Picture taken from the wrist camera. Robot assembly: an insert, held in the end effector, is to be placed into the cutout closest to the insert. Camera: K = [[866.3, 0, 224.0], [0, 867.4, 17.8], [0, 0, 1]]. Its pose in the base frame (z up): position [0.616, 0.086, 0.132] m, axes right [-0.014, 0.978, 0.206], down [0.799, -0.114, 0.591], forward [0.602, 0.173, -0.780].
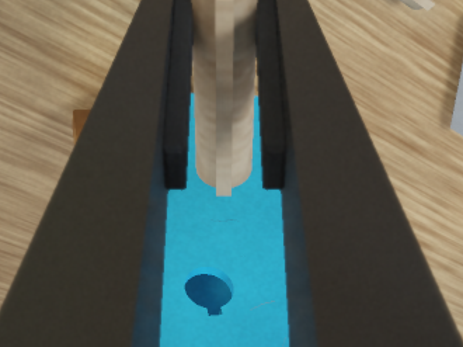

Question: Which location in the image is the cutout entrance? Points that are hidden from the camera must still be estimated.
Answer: (209, 287)
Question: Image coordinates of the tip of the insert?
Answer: (223, 168)
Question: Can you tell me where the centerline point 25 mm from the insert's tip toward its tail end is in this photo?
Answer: (224, 21)
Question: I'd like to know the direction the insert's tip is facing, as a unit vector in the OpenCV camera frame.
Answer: [0.00, 0.77, 0.64]
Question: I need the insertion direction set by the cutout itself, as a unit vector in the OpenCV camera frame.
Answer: [-0.17, 0.81, 0.57]
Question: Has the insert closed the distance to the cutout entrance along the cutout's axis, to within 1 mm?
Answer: no
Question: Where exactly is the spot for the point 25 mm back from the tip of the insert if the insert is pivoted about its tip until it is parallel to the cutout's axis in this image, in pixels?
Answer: (260, 14)
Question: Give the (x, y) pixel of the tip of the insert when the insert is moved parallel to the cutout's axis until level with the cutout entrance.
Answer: (194, 295)
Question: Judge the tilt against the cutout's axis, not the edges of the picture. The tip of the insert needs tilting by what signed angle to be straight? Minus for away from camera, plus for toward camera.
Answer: +6°
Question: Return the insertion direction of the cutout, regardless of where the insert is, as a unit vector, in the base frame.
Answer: [0.99, -0.16, 0.00]
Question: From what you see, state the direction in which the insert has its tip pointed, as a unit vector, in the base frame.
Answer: [1.00, 0.02, -0.04]
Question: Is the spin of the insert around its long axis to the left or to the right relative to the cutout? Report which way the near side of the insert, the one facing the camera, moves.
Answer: left
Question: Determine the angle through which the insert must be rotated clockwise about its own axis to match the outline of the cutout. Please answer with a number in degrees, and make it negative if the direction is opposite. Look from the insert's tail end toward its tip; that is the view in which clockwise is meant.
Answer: -12
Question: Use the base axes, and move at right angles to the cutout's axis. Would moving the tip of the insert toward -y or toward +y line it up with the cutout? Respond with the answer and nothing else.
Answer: +y
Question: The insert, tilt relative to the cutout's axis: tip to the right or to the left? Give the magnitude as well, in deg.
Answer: right, 9 degrees
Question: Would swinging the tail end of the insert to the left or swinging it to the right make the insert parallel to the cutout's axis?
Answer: right
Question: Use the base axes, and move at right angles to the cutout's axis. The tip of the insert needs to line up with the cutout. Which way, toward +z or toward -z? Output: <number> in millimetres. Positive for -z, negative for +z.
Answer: +1.2
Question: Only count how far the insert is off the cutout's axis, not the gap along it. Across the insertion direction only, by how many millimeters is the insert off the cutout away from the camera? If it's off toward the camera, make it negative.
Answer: -2.1 mm
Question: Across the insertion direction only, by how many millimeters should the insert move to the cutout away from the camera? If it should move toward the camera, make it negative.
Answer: +2.1 mm
